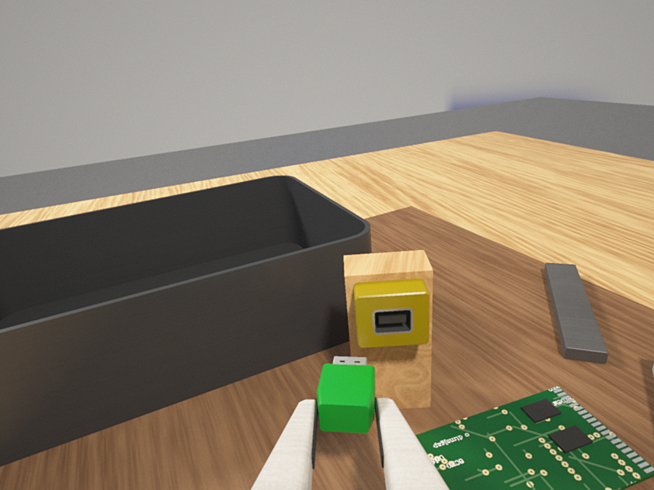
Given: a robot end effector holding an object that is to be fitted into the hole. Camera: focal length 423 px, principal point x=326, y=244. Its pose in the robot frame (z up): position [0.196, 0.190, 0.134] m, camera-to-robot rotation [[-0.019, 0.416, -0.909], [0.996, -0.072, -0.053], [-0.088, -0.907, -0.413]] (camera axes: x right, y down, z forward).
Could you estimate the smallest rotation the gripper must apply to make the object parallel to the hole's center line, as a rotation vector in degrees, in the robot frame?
[0, 8, 6]

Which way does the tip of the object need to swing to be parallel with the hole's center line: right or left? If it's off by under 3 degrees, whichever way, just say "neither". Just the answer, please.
Left

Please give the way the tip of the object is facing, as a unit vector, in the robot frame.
[-0.99, 0.10, -0.14]

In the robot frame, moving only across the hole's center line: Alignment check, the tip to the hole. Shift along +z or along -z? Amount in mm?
+z, 15.5 mm

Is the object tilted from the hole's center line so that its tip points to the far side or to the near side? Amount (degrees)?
Far side, 8 degrees

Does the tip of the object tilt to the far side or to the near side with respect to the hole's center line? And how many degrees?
Far side, 8 degrees

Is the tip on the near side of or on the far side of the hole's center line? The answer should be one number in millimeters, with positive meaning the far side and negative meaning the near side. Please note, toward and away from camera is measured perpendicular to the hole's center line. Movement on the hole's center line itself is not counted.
14.7

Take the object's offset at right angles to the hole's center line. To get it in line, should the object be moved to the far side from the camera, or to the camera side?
To the camera side, 14.7 mm.

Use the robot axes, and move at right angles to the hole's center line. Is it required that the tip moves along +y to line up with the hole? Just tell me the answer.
Yes

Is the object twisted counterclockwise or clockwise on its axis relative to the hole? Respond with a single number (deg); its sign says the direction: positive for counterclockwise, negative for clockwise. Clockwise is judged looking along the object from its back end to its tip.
-2

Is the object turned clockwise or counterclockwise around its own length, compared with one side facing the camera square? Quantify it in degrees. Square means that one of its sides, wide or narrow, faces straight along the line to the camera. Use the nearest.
Counterclockwise, 8 degrees
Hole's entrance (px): x=392, y=321
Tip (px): x=350, y=366
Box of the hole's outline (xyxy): [374, 309, 410, 333]
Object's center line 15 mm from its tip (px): x=347, y=393
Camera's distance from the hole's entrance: 14.7 cm
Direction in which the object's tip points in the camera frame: [0.13, -0.29, 0.95]
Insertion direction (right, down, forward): [0.02, -0.42, 0.91]
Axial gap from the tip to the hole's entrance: 3.2 mm
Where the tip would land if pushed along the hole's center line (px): x=350, y=360
